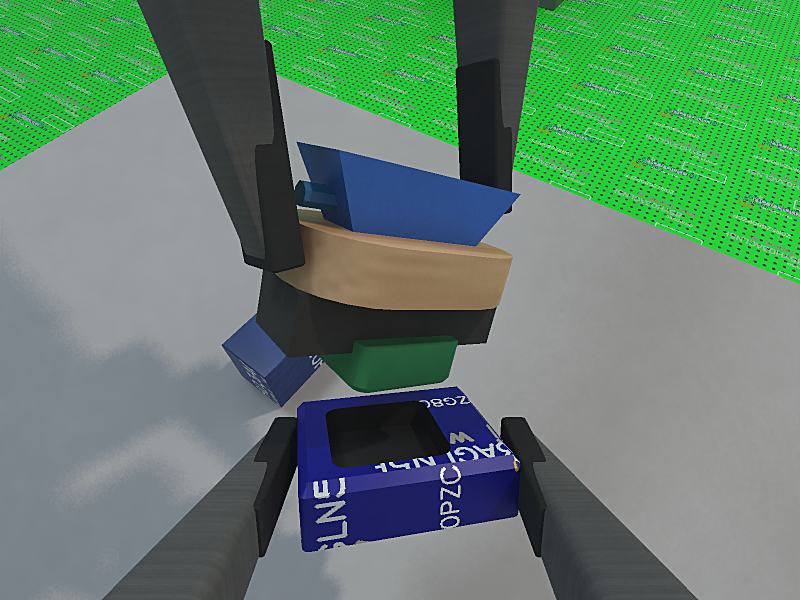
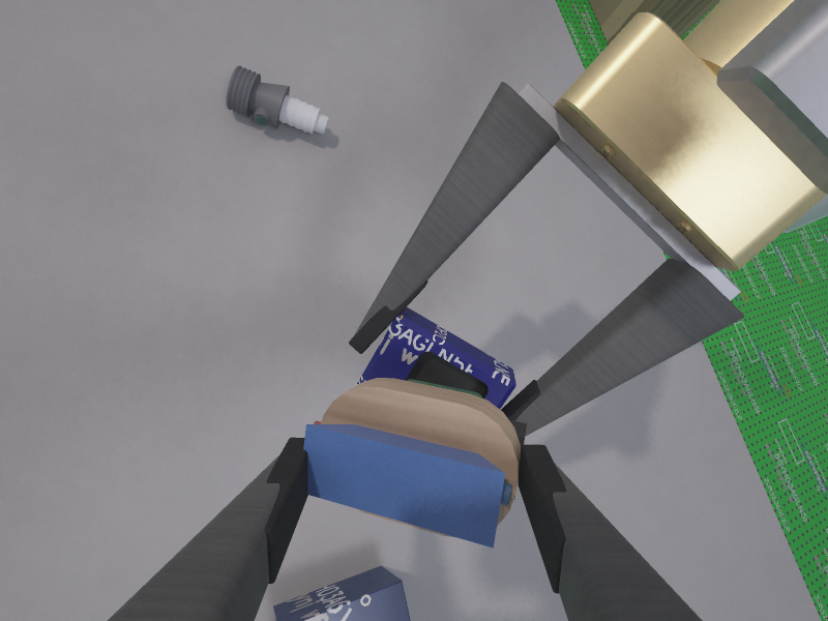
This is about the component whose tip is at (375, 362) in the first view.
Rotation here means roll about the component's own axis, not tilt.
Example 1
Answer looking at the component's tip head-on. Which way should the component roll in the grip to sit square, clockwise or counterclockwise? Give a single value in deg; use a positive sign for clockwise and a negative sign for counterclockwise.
6.3

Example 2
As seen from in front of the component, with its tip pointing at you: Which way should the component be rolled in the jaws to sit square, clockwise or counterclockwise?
clockwise

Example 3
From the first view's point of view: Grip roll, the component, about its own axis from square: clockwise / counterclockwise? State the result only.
clockwise
